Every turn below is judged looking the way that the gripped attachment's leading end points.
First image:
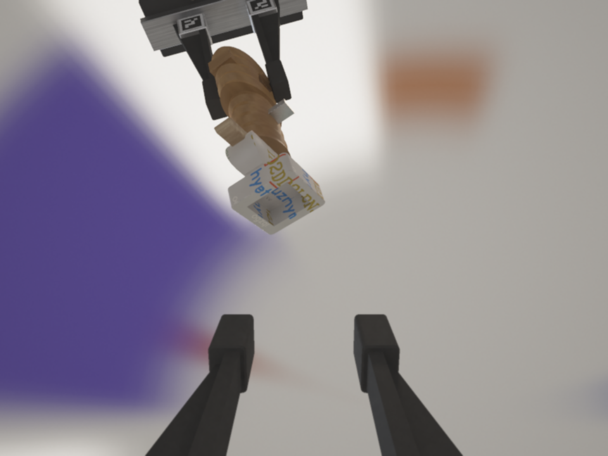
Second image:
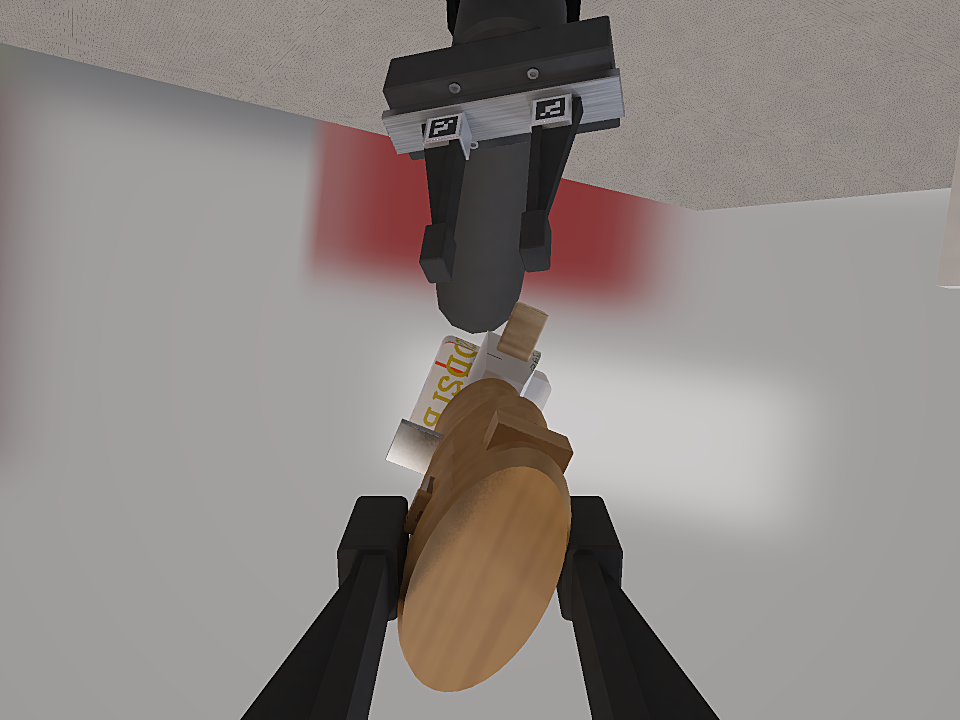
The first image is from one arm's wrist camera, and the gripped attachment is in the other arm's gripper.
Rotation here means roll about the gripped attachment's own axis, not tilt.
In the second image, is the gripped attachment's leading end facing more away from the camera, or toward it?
Away
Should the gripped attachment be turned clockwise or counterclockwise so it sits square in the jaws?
Counterclockwise
